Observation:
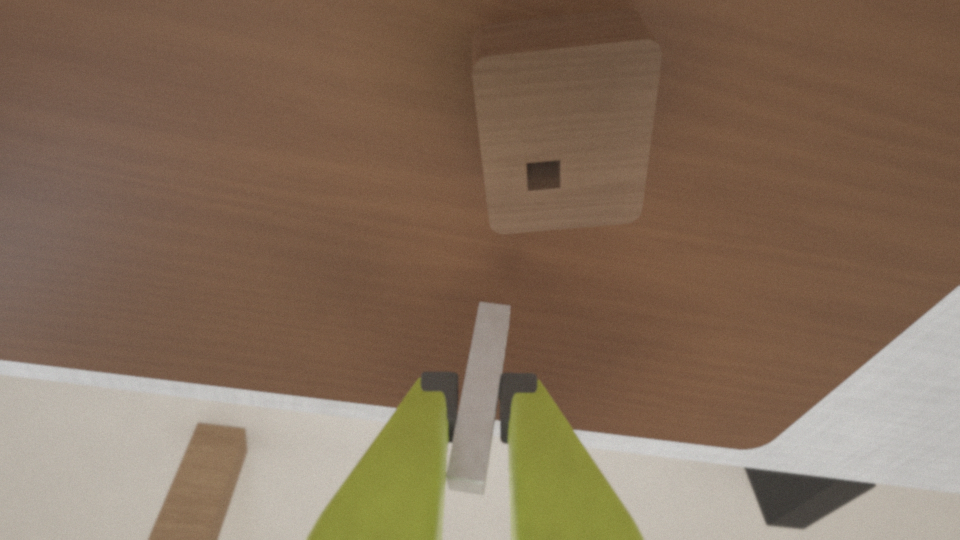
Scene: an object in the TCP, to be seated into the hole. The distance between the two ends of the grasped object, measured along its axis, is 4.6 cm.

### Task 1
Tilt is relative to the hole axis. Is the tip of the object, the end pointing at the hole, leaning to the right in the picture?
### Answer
Yes
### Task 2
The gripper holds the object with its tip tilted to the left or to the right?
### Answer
The tip is tilted to the right.
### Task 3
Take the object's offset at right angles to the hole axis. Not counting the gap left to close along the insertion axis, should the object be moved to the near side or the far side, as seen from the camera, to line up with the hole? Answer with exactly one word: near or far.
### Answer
near
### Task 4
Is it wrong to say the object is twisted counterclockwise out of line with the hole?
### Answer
Yes
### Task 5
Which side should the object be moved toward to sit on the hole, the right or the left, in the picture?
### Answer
right
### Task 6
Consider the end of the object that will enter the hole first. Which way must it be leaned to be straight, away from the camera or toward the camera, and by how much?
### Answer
Away from the camera, 6°
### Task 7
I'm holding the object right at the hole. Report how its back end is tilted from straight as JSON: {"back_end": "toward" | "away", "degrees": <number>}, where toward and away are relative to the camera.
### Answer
{"back_end": "away", "degrees": 6}
